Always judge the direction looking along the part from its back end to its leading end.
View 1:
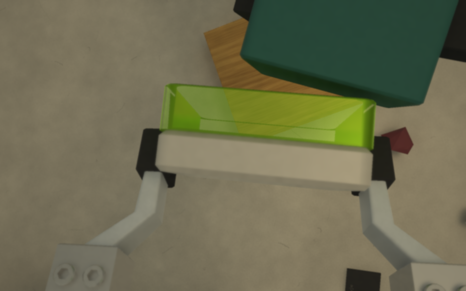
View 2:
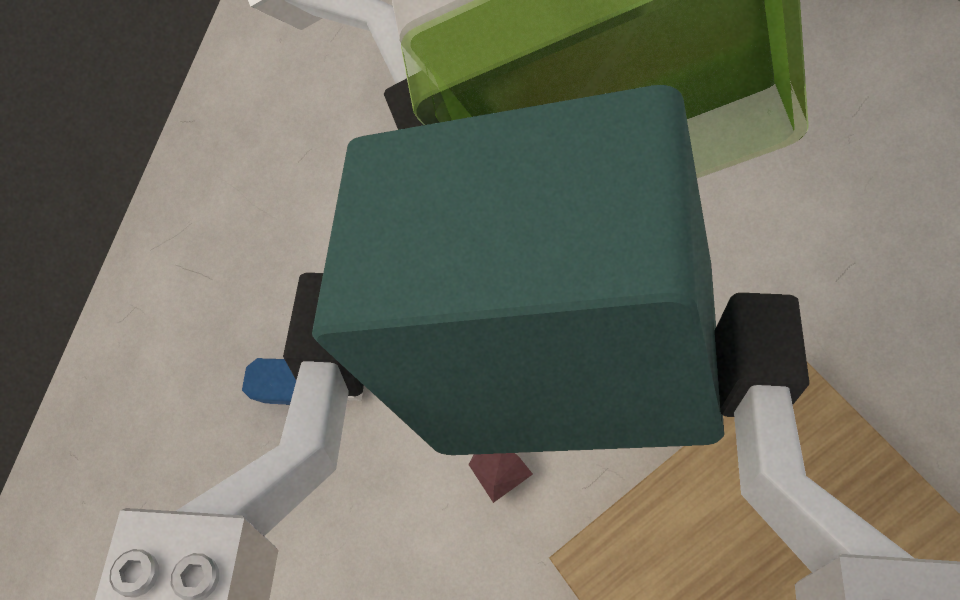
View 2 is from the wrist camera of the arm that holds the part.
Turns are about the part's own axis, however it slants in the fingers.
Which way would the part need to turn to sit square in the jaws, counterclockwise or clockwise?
Clockwise
